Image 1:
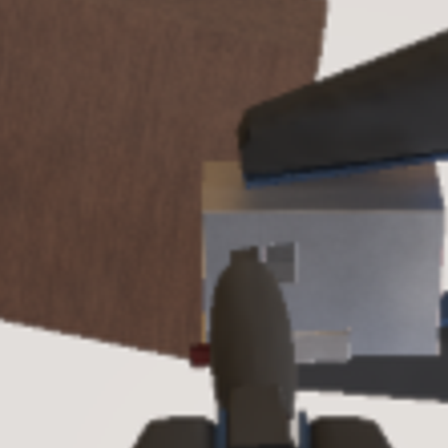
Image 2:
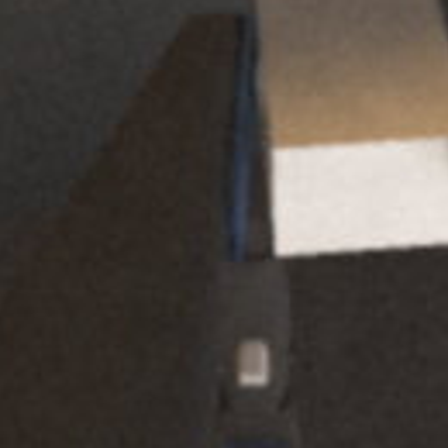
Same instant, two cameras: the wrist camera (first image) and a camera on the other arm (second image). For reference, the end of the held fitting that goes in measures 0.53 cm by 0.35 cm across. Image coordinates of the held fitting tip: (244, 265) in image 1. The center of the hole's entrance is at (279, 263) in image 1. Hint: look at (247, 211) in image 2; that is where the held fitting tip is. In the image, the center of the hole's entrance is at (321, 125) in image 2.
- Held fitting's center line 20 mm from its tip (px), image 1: (251, 347)
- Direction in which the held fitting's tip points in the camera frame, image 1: [-0.05, -0.58, 0.81]
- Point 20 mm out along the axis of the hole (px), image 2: (321, 240)
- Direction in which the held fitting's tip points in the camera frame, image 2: [0.01, -0.80, -0.60]
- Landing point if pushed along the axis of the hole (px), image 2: (243, 106)
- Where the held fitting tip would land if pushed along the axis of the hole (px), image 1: (244, 199)
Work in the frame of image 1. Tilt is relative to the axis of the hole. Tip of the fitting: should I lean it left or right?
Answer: Right.
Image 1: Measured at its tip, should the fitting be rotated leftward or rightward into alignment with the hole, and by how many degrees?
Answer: Rightward, 2°
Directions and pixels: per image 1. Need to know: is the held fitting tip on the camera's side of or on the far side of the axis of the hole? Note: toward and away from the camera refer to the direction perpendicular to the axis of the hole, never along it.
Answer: Camera's side
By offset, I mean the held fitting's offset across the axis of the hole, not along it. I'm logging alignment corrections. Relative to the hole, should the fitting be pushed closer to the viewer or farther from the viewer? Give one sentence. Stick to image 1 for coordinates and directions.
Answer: It should be pushed farther from the viewer.
